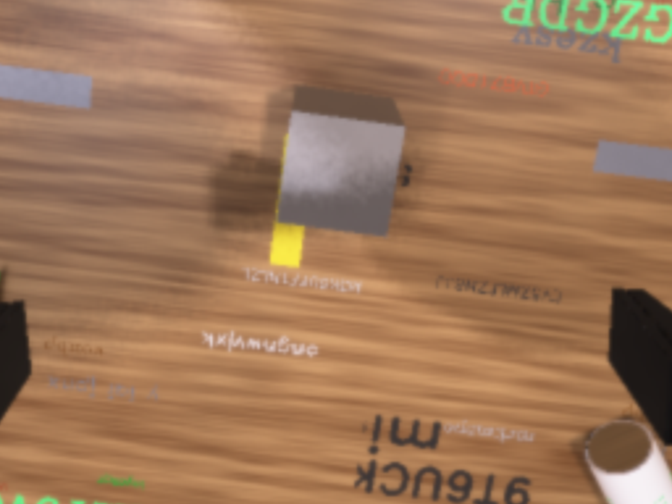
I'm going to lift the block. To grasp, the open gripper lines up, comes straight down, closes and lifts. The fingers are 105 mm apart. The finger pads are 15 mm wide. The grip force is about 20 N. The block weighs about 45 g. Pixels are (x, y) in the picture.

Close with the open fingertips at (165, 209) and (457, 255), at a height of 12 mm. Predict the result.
The fingers miss it, and close on air.
